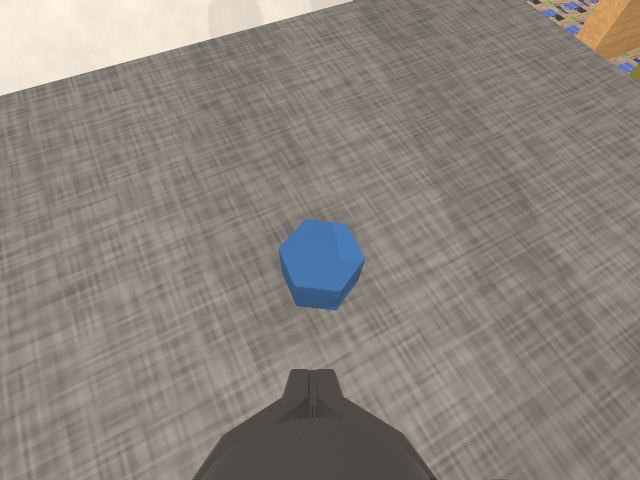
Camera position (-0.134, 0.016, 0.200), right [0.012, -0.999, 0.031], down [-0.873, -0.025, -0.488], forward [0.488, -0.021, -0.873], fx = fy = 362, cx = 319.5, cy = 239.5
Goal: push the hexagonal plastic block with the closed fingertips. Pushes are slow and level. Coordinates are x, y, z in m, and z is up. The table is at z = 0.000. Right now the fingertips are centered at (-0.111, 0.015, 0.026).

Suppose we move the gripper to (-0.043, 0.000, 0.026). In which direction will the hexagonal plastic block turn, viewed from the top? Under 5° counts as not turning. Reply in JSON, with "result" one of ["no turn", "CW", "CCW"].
{"result": "CCW"}
